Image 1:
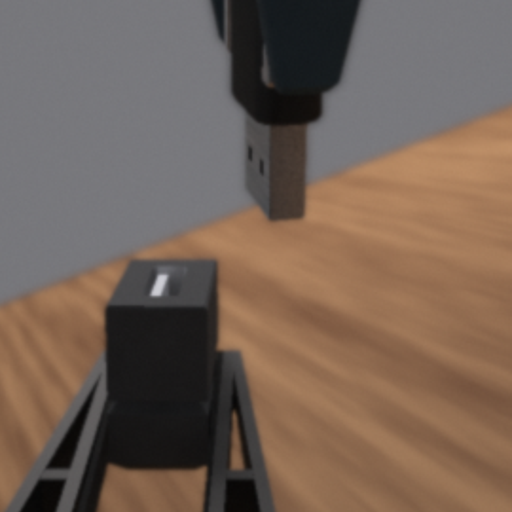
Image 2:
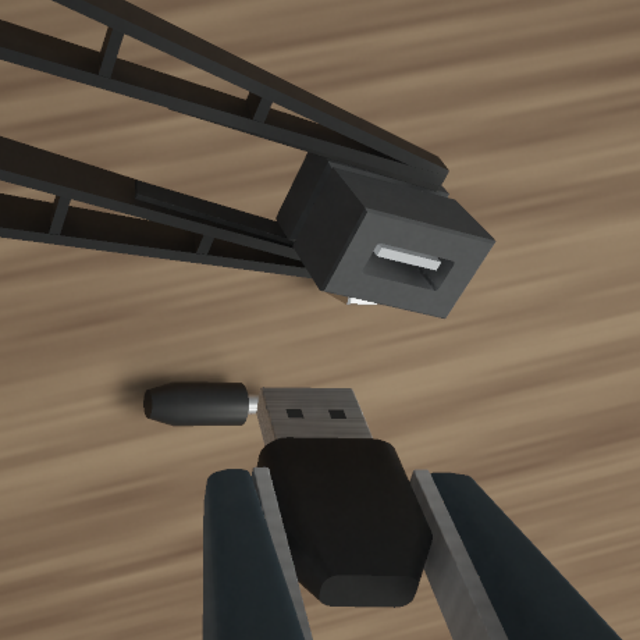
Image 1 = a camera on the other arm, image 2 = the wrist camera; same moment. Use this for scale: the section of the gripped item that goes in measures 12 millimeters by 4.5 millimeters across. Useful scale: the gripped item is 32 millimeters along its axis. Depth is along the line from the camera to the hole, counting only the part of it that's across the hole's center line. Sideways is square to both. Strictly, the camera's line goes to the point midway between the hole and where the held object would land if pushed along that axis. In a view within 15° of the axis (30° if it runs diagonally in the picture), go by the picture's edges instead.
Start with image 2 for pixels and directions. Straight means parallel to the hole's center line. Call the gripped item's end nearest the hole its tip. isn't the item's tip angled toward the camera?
no

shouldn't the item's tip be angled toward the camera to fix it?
yes

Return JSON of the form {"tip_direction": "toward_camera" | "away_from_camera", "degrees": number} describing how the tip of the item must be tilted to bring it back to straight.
{"tip_direction": "toward_camera", "degrees": 5}

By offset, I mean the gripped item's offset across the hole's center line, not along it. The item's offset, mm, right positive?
-21 mm

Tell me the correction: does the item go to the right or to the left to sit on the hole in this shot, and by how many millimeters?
To the right, 21 millimeters

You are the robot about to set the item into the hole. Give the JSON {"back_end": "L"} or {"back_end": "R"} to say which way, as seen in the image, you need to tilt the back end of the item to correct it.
{"back_end": "R"}

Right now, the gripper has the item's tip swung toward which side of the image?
Right

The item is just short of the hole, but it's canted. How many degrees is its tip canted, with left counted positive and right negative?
-4°

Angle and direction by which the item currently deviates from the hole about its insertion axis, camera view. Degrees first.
17° counterclockwise

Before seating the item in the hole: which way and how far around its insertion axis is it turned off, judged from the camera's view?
counterclockwise 17°

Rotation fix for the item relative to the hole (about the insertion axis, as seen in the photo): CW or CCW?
CW
